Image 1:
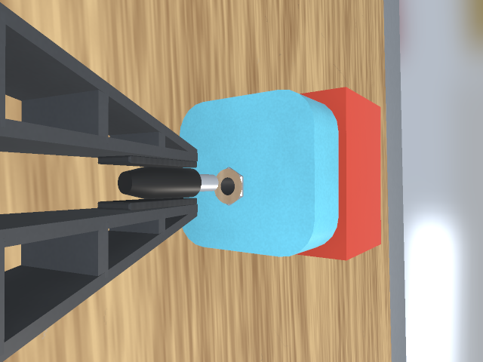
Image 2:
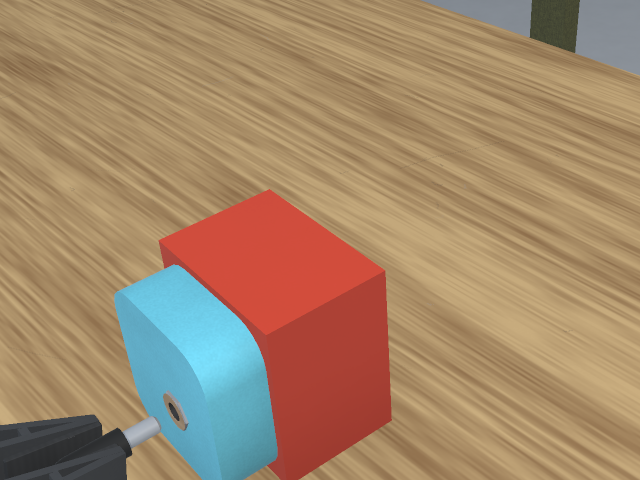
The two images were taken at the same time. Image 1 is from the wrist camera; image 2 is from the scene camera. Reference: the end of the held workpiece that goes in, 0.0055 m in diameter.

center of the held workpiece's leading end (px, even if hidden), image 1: (213, 182)
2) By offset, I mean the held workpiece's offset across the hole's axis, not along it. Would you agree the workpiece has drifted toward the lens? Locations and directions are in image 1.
No
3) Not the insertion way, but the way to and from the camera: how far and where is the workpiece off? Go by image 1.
2 mm too far from the camera
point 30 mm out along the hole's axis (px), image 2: (80, 464)
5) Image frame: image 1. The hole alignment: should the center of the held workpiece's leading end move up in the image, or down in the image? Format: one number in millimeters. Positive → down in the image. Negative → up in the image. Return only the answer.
1
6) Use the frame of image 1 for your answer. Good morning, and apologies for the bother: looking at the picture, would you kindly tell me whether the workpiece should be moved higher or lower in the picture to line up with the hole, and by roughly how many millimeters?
Lower, by 1 mm
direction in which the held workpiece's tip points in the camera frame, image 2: [0.79, -0.41, 0.45]
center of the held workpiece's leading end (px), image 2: (157, 422)
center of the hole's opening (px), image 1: (227, 186)
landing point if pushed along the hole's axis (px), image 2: (173, 414)
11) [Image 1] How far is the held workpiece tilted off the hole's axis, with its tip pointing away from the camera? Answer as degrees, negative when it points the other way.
0.0
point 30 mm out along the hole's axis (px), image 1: (161, 187)
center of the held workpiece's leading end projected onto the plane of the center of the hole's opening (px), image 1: (222, 182)
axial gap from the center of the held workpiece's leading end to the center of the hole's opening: 5 mm
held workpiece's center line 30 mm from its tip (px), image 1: (141, 182)
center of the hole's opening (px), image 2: (174, 411)
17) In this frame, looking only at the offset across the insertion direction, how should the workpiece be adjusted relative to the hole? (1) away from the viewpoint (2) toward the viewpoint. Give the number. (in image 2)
2
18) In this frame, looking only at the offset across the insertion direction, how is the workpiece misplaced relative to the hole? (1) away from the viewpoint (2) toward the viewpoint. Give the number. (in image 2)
1
